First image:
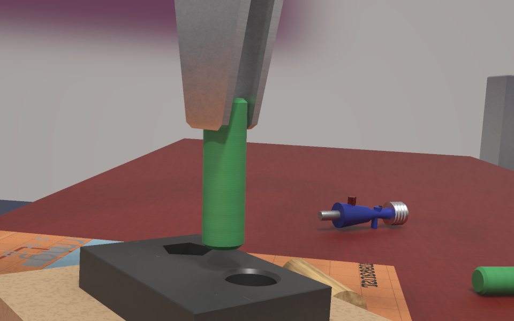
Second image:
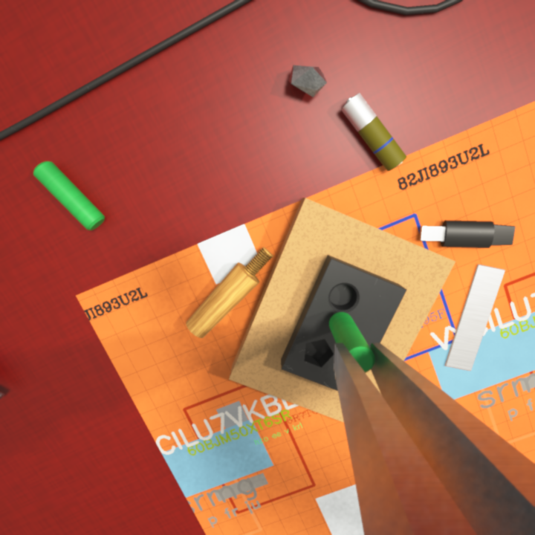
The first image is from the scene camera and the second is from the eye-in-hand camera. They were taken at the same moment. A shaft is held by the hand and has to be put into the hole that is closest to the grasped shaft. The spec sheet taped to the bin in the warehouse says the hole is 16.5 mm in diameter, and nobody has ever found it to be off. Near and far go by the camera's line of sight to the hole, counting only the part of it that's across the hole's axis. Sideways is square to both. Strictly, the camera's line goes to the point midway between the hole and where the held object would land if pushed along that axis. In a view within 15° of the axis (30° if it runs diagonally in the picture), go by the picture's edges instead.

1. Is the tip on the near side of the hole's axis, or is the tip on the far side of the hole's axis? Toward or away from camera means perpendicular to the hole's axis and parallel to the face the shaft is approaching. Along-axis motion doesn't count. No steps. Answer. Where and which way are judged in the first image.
far side
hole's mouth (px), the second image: (343,297)
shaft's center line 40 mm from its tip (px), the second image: (356,353)
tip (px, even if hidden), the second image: (340,322)
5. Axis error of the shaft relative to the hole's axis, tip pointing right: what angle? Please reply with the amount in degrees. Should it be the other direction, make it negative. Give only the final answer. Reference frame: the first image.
2
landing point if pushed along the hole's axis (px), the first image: (221,267)
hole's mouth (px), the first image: (251,277)
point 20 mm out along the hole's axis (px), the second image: (350,307)
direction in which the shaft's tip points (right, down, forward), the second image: [-0.01, -0.23, 0.97]
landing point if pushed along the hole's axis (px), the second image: (338,318)
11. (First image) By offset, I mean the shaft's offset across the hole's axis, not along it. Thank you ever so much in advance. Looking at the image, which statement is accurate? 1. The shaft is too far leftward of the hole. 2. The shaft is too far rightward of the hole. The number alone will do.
1
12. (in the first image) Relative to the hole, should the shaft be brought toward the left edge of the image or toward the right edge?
It should be brought toward the right edge.
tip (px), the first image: (223,246)
